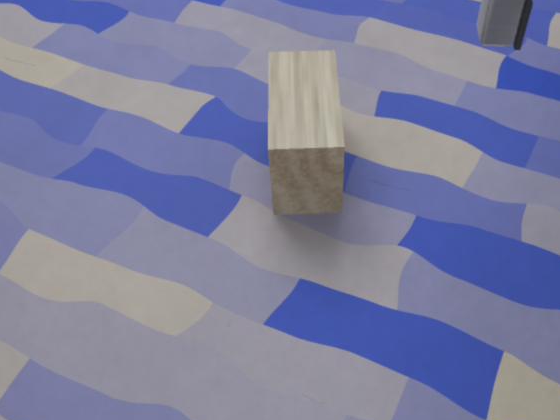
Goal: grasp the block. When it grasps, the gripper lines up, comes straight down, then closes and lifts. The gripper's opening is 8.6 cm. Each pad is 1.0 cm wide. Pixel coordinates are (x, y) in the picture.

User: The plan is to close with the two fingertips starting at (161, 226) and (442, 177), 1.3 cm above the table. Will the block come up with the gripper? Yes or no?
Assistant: No
